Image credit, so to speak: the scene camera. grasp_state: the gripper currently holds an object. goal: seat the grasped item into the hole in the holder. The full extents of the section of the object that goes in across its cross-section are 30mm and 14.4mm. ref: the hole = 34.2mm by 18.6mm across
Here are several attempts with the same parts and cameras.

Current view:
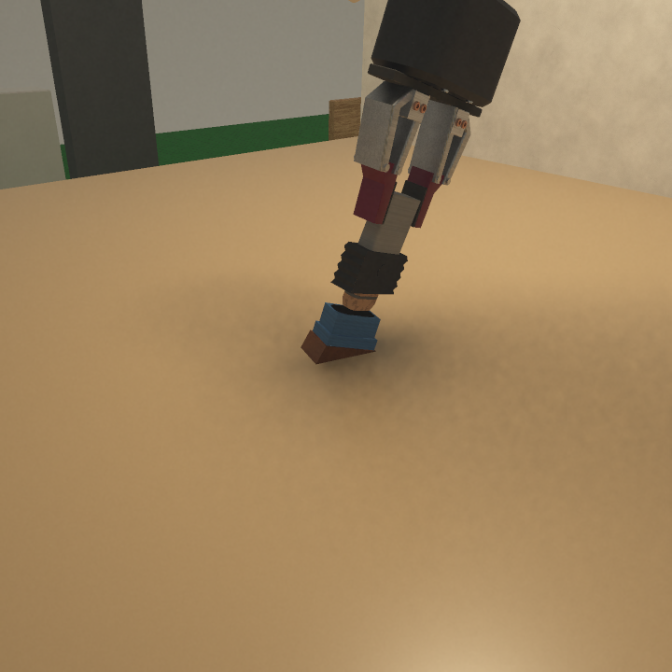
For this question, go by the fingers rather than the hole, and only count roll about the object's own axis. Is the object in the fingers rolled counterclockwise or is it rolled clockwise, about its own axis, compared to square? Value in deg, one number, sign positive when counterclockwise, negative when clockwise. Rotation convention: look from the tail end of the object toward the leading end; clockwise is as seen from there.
0
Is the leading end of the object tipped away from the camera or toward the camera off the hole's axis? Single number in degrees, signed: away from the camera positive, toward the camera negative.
-2
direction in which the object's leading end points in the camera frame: [-0.34, 0.89, 0.29]

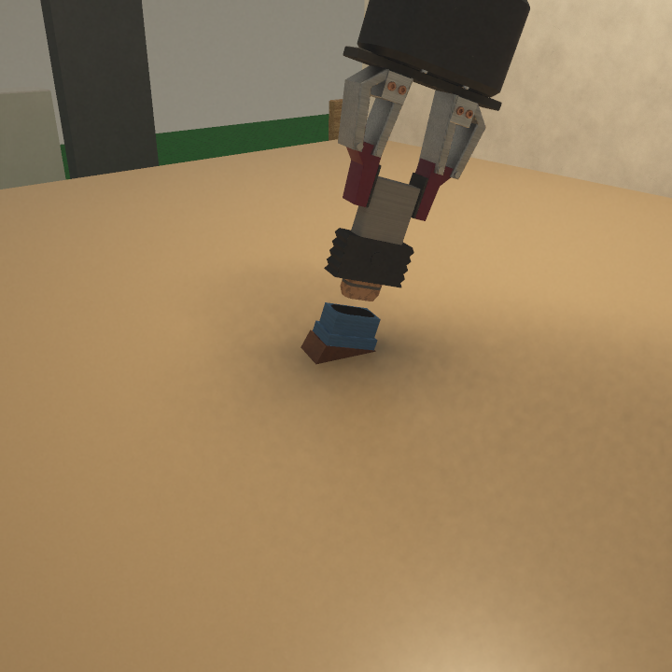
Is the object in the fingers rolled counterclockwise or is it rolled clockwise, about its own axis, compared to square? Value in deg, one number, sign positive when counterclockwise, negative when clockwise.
0
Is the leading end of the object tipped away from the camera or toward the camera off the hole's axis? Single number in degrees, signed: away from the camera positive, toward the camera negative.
0
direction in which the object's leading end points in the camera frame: [-0.29, 0.90, 0.32]
